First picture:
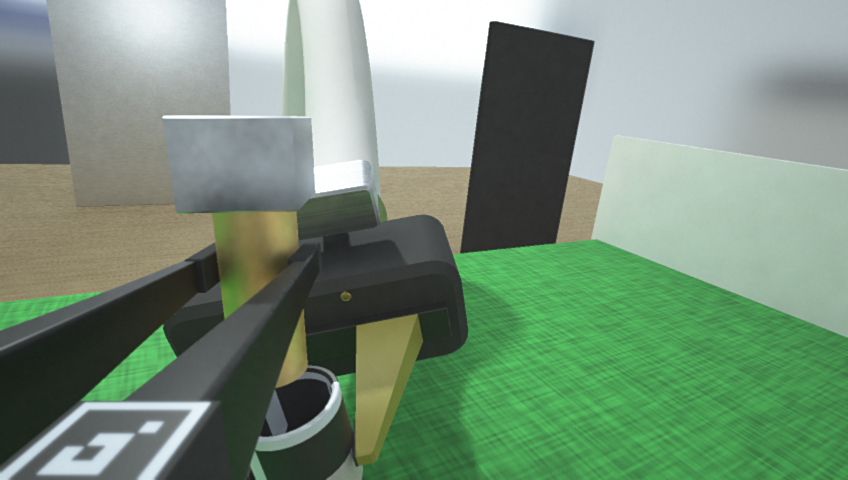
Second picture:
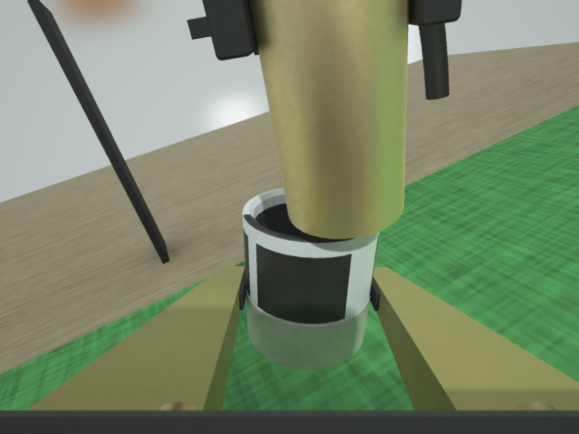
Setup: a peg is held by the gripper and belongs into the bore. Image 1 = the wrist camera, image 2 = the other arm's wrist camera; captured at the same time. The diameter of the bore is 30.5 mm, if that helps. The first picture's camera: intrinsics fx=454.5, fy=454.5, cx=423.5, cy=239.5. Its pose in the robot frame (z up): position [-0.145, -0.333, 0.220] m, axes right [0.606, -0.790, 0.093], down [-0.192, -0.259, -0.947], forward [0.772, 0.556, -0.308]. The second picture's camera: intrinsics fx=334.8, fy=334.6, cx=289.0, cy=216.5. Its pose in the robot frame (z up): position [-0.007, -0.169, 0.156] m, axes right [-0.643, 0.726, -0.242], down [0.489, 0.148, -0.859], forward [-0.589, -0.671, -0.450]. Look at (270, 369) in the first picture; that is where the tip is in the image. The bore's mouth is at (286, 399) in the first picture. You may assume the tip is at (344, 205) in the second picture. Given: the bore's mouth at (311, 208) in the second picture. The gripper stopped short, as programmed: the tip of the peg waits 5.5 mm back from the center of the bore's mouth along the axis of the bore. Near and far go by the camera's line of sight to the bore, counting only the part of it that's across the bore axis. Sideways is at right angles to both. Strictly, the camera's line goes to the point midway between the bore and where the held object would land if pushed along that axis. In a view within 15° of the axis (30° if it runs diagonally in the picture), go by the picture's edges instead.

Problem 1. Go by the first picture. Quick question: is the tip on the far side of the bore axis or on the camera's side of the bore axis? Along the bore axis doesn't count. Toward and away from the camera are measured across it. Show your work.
The first picture: tip at (270, 369), bore at (286, 399)
The second picture: tip at (344, 205), bore at (311, 208)
Let g be the gap along the axis, d the offset away from the first picture's camera, and s the offset to the right in the first picture
s ≈ -1.7 mm
In the first picture it looks 11.8 mm out along the axis: 0.81 g + 0.58 d = 11.8
In the second picture it looks 1.0 mm out along the axis: 0.92 g - 0.35 d - 0.18 s = 1.0
Solving: g = 5.5 mm, d = 12.6 mm
Answer: far side

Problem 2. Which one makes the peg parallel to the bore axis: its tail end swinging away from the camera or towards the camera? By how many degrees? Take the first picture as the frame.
2° towards

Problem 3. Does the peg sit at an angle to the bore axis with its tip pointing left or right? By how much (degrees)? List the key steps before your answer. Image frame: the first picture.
Tip at (270, 369)
50 mm back along its center line: (257, 233)
If it were straight, that would be at (224, 242)
The difference has a component of 33.6 px right
At about 3.31 px/mm, that's 33.6 / 3.31 = 10.2 mm
Its tail end leans asin(10.2 / 50) = 12° that way, so its tip points left
Answer: 12° left

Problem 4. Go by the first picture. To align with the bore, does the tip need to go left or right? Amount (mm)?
1.7 mm right
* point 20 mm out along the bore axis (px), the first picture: (269, 350)
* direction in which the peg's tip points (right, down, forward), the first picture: [0.00, 0.97, 0.26]
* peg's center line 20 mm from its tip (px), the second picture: (337, 118)
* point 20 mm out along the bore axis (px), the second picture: (315, 131)
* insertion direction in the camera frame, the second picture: [-0.02, 0.91, 0.42]
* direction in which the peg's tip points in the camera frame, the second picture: [0.15, 0.84, 0.51]
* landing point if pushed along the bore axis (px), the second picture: (342, 227)
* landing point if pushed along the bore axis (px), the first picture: (274, 381)

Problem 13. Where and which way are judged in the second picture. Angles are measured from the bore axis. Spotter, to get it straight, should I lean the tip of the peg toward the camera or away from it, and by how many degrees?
Toward the camera, 8°

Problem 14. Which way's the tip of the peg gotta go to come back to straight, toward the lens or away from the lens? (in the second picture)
Toward
